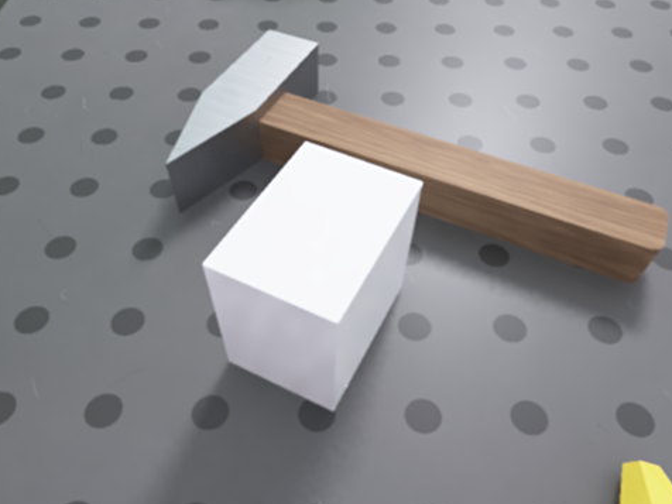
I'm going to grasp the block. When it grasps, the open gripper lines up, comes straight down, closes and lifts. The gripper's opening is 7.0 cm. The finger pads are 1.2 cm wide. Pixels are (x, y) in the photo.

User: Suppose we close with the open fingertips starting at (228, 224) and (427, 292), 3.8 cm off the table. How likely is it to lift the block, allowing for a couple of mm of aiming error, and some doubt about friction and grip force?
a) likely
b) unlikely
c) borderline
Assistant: a
